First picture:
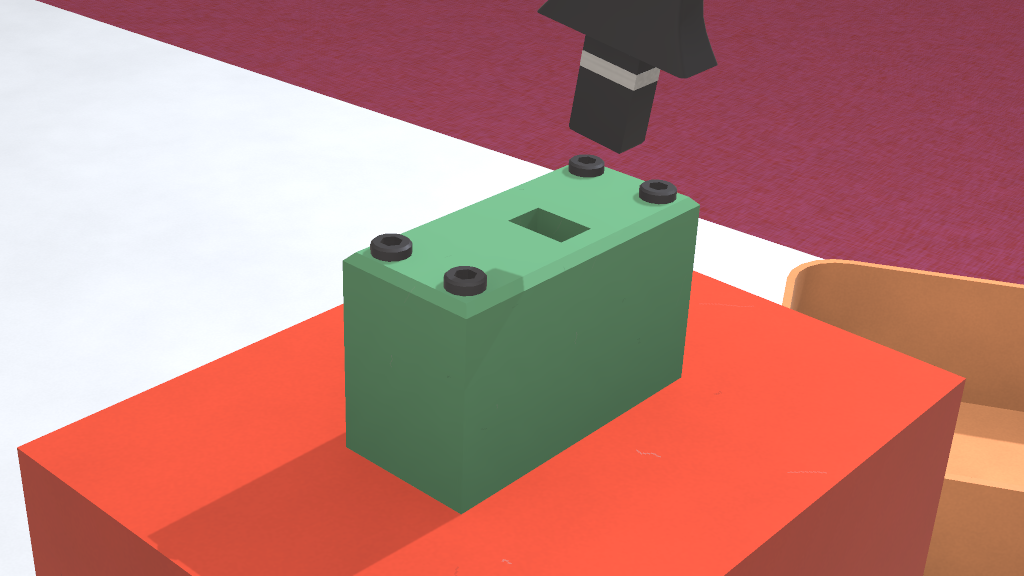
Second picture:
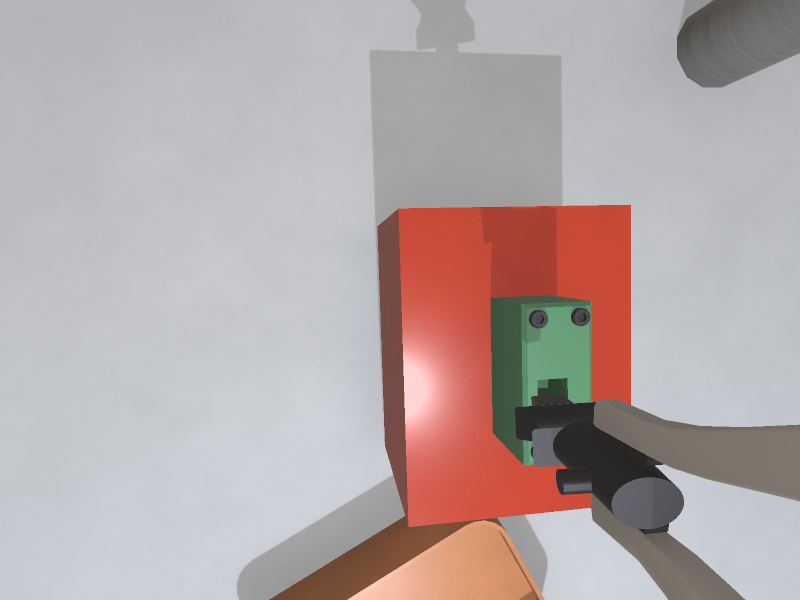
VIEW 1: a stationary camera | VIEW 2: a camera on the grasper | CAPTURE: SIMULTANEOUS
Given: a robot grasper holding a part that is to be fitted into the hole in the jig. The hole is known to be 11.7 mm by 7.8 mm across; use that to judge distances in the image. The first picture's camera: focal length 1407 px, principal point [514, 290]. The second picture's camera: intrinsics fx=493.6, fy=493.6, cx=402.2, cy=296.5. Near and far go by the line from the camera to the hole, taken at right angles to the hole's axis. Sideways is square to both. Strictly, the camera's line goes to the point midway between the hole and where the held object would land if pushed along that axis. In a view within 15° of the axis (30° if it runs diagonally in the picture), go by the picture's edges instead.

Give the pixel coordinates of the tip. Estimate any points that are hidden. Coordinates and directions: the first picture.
[606, 136]
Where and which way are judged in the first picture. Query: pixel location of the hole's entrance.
[549, 224]
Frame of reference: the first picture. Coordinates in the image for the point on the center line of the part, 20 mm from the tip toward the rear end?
[629, 17]
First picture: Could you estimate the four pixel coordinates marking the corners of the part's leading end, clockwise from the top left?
[570, 129], [593, 119], [642, 143], [619, 154]
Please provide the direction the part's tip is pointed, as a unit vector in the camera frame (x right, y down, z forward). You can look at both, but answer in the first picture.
[-0.14, 0.83, 0.55]
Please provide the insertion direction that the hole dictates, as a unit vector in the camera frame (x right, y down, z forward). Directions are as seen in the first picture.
[-0.04, 0.89, 0.46]
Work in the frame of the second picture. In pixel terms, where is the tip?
[546, 404]
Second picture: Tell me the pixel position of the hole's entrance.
[552, 389]
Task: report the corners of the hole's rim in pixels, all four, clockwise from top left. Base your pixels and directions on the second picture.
[537, 380], [567, 378], [567, 398], [537, 400]
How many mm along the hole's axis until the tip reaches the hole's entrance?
19.1 mm
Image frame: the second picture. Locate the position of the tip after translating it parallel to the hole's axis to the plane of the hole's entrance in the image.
[524, 389]
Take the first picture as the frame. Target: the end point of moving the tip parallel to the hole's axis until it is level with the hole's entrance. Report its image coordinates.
[597, 246]
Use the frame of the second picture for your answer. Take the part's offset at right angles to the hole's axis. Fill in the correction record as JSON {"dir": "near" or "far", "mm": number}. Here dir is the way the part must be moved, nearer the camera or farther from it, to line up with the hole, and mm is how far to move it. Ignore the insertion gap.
{"dir": "far", "mm": 9.4}
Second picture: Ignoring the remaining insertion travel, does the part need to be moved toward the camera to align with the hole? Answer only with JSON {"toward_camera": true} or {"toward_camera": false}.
{"toward_camera": false}
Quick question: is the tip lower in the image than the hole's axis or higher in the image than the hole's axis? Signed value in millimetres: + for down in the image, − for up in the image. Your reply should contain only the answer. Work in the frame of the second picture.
5.5
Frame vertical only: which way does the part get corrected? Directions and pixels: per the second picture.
Toward the top
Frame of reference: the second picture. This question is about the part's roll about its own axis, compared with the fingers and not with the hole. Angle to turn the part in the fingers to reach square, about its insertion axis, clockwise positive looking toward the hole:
+4°
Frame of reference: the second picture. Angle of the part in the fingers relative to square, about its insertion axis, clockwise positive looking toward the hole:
-4°
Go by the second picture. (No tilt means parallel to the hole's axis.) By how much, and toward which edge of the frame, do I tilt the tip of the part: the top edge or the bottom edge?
4° toward the bottom edge
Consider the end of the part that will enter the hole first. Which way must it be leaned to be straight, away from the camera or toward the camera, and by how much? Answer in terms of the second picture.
Toward the camera, 7°
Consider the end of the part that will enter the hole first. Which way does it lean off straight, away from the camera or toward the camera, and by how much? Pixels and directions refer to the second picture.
Away from the camera, 7°
